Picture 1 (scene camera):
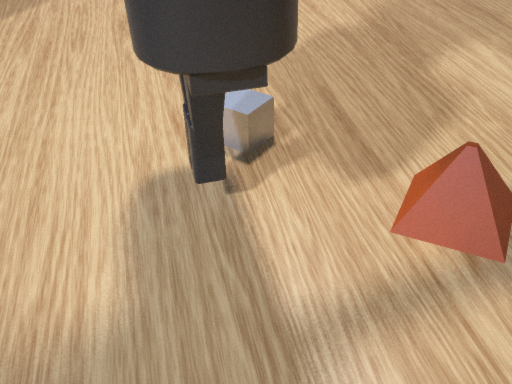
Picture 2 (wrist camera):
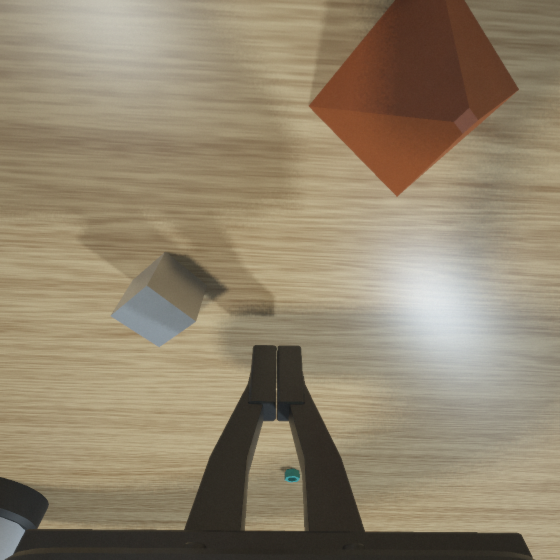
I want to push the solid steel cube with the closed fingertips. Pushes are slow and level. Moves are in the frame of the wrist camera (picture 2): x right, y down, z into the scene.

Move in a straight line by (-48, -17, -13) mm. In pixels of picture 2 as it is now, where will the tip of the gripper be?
(147, 316)

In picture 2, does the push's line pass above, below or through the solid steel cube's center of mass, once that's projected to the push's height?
Below it

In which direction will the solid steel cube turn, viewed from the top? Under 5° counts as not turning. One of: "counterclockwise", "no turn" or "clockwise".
clockwise

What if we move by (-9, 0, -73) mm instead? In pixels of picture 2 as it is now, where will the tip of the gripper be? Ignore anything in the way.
(223, 449)

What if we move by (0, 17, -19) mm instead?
(276, 415)
